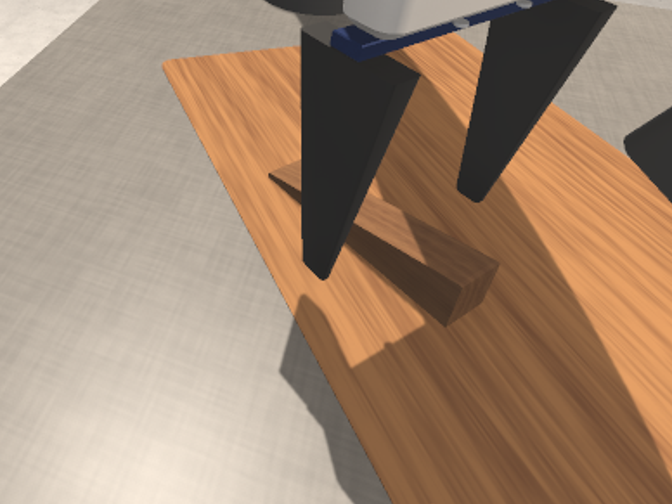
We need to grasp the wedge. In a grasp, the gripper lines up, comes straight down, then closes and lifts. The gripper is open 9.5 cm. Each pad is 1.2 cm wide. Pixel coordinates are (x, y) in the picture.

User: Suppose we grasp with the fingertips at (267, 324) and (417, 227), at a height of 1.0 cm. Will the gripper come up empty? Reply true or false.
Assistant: false
